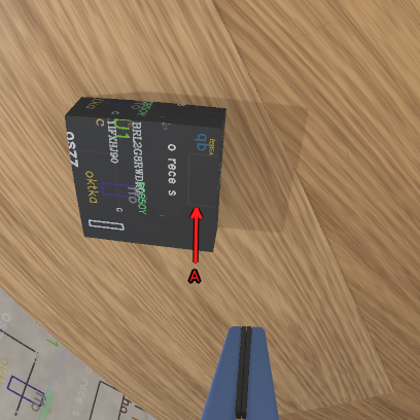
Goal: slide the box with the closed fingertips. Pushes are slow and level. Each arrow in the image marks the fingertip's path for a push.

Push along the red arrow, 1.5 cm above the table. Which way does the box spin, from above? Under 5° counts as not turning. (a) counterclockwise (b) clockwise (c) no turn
a
